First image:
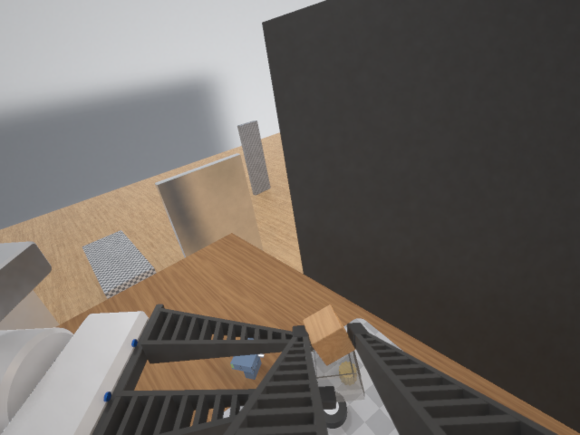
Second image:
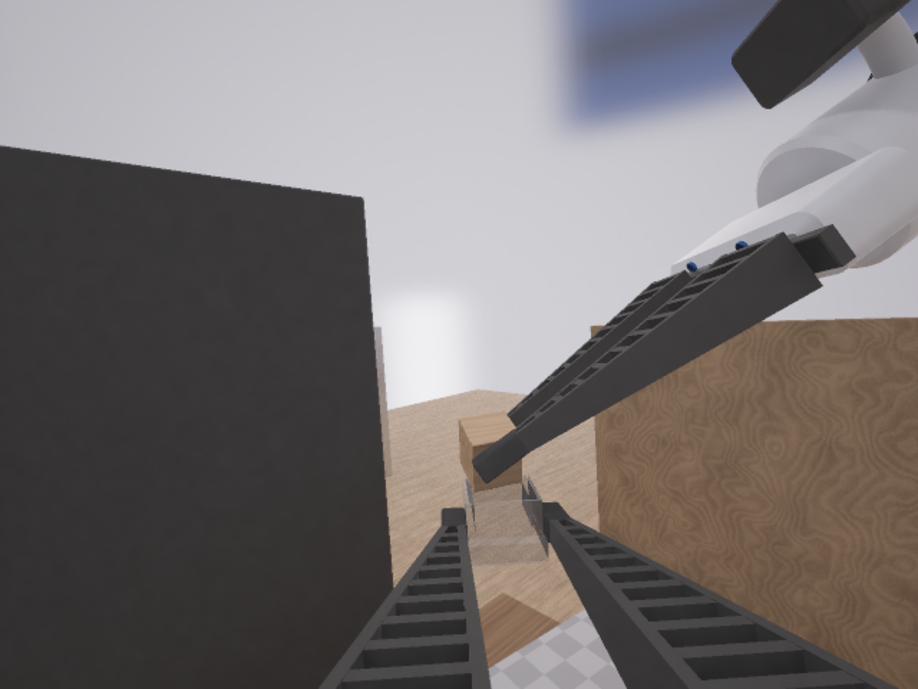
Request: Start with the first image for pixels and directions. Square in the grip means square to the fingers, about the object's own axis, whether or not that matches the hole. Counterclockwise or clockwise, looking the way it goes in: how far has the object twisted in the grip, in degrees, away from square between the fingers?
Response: counterclockwise, 12.1 degrees
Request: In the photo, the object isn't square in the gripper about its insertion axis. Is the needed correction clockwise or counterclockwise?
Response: Clockwise
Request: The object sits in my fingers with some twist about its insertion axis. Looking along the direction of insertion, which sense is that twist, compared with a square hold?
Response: Counterclockwise
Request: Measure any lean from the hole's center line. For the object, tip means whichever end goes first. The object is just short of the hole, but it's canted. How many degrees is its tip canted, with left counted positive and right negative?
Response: -18.6°
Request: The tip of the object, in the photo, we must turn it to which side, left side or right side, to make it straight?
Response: left
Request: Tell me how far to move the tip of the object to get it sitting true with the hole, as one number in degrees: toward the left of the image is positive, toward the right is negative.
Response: 18.6°
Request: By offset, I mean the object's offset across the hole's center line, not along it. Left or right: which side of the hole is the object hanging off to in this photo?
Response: right
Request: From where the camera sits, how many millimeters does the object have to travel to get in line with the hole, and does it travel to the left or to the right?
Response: 3 mm, to the left
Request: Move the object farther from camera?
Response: No
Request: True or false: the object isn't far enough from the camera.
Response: False
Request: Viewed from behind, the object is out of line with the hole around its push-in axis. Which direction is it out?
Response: Counterclockwise
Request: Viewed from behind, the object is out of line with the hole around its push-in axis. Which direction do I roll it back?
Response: Clockwise
